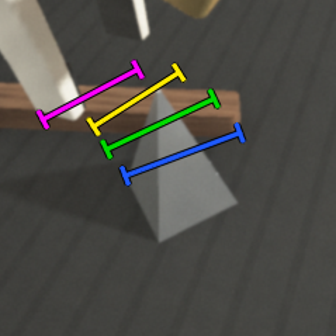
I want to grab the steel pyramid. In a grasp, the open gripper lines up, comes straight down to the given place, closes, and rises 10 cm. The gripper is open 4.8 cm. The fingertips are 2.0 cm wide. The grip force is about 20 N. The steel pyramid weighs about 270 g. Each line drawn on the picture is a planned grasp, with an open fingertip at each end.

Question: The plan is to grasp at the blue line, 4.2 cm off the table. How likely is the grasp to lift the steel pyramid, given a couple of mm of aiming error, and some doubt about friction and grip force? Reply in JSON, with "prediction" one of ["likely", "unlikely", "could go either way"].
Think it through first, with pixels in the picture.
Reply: Open fingertips: (125, 175) and (239, 132)
Way in: clear.
The fingers overlap it by 1.3 cm from their tips.
Width at the pads: 1.4 cm
Once gripped, the pads press on it about 15° from head-on.
Weight: about 270 g
Center of mass: (176, 169), 0.6 cm horizontally from the middle of where it's gripped
The pads can hold that.
Answer: {"prediction": "likely"}
